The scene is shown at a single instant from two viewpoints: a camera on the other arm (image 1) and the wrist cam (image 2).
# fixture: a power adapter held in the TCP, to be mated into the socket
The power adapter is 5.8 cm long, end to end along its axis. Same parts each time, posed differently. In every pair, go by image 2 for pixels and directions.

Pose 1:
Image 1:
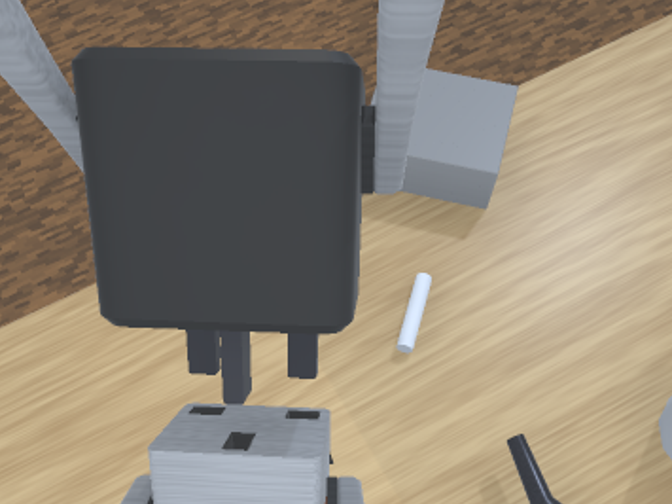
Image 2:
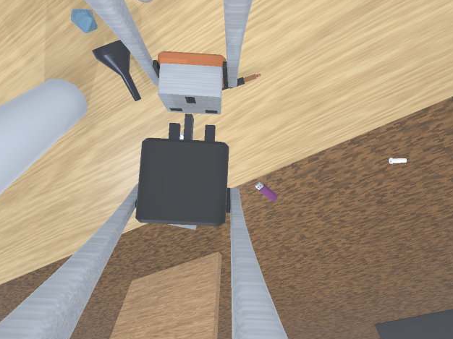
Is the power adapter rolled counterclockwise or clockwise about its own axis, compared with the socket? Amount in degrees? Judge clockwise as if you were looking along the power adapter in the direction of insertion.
0 deg
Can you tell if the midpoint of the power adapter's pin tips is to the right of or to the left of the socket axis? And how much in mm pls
0.0 mm
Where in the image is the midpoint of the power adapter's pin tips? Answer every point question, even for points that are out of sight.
(191, 120)

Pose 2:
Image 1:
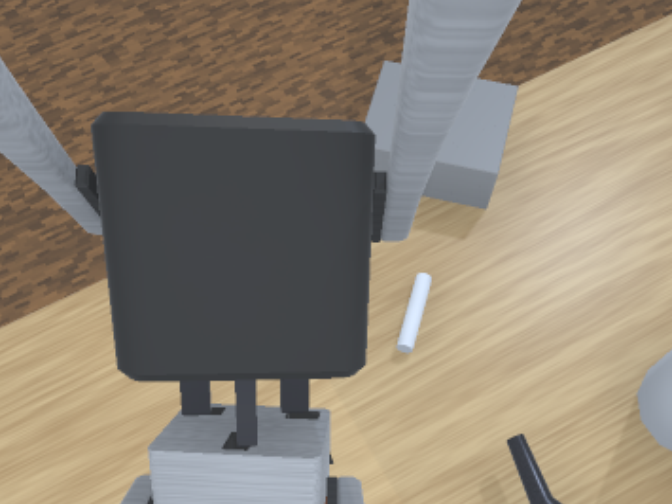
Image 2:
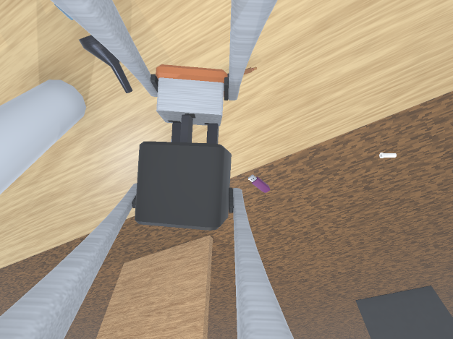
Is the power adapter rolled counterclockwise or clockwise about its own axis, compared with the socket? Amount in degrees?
counterclockwise, 12 deg
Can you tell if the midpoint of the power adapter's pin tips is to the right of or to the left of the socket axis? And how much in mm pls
0.0 mm
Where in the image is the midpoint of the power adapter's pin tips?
(191, 119)
